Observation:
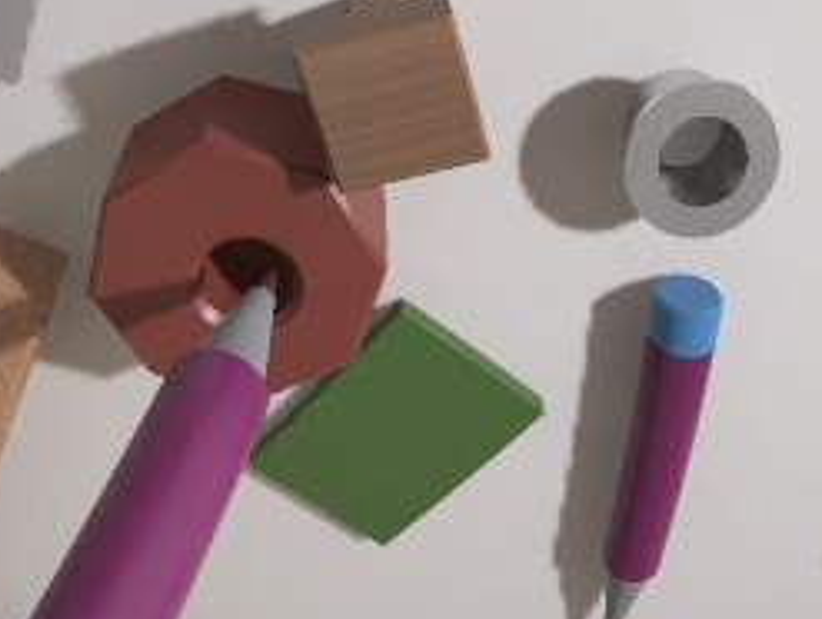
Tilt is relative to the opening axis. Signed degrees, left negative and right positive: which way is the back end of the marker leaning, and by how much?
-9°
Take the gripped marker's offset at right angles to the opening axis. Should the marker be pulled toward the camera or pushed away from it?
pushed
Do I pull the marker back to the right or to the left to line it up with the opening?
left
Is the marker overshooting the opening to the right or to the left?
right
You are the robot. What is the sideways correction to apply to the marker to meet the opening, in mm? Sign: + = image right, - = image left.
-5 mm
